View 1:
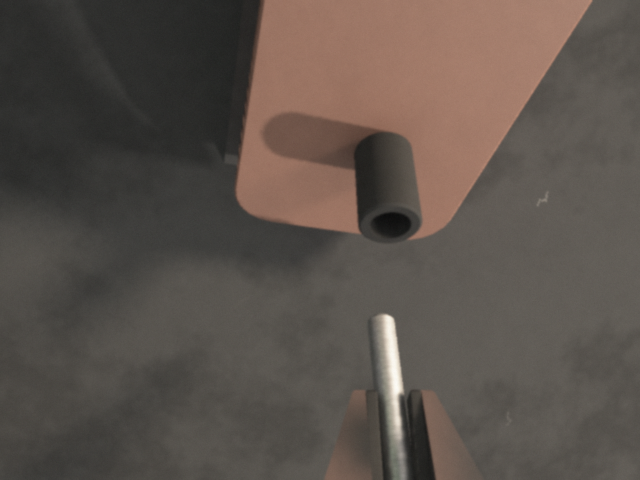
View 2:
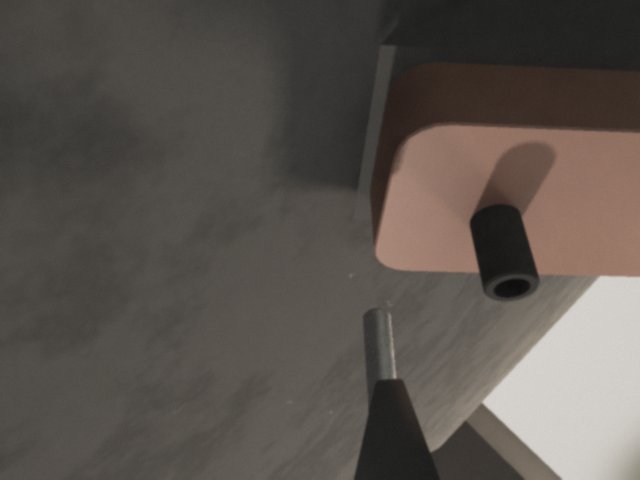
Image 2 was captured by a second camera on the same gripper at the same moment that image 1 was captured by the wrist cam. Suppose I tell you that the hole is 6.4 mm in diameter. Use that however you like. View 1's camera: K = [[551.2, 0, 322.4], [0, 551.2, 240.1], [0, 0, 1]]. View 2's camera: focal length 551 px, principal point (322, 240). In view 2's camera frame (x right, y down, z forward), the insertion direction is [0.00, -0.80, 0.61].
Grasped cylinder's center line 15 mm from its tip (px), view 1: (389, 396)
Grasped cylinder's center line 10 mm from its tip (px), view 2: (380, 364)
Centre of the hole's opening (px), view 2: (511, 288)
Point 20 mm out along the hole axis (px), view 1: (402, 345)
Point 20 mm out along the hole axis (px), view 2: (539, 397)
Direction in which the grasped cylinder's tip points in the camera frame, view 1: [-0.04, -0.80, 0.61]
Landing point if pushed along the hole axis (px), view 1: (379, 307)
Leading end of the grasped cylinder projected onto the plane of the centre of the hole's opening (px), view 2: (375, 301)
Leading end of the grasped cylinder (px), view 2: (376, 312)

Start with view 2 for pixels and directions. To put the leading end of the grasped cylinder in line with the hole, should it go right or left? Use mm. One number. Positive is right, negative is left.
24.2

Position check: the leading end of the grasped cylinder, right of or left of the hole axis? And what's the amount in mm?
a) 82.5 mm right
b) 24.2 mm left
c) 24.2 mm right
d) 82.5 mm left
b
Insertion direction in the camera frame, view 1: [0.00, -0.80, 0.61]
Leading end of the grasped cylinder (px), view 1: (380, 318)

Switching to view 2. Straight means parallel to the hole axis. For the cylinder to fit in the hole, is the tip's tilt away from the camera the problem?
No

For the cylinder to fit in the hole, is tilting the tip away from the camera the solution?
Yes
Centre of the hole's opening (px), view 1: (390, 225)
